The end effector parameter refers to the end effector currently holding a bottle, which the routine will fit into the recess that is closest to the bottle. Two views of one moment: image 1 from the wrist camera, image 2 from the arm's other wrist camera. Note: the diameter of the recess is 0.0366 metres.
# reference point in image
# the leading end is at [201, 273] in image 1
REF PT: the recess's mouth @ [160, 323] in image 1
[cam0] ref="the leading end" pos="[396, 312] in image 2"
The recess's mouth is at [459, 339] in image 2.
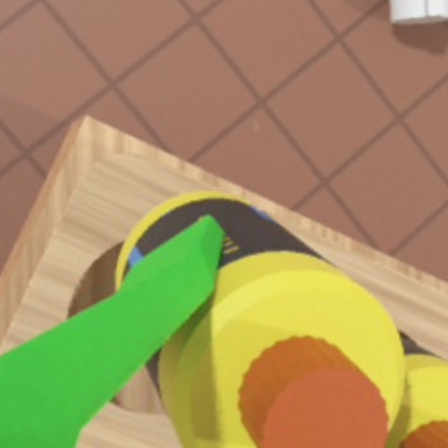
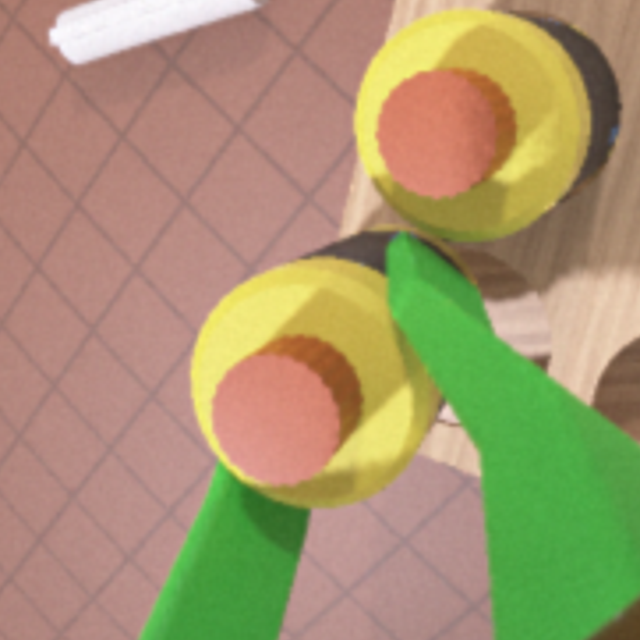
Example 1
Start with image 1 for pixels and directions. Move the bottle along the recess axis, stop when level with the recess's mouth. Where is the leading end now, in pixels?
[197, 270]
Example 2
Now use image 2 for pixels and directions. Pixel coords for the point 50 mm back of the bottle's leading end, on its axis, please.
[324, 376]
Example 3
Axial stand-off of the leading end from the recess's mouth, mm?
4.4 mm
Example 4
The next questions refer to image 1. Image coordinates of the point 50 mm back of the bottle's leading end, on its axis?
[274, 365]
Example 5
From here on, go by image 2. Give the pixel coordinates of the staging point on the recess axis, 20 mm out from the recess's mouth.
[427, 370]
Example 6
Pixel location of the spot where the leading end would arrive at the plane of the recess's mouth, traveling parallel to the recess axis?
[403, 306]
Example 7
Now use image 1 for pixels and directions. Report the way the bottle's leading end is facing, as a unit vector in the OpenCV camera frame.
[-0.30, -0.18, 0.94]
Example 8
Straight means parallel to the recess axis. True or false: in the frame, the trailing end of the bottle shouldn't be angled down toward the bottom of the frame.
True
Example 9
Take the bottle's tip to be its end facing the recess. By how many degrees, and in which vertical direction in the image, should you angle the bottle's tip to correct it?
9° down
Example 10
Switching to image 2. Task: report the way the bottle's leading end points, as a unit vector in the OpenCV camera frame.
[0.21, -0.06, 0.98]
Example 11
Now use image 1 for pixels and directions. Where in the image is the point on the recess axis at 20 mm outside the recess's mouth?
[174, 343]
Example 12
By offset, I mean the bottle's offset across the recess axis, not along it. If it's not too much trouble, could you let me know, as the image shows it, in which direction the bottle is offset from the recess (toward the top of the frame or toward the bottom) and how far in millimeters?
Toward the top of the frame, 10.3 mm
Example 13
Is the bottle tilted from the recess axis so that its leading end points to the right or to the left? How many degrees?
left, 3 degrees
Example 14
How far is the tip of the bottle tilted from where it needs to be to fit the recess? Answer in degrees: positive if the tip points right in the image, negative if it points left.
-3°
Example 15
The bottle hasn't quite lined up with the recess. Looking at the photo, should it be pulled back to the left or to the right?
It should be pulled back to the left.
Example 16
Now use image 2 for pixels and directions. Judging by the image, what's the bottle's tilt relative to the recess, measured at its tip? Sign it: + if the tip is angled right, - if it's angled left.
-8°
